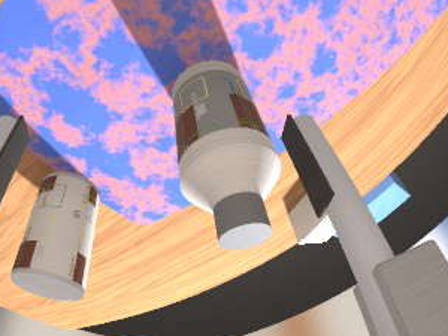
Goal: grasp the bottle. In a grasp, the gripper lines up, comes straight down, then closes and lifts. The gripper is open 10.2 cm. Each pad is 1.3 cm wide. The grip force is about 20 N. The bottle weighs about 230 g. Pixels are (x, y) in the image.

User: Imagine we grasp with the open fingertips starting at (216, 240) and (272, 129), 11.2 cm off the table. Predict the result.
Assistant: It's held firmly, and lifts cleanly.
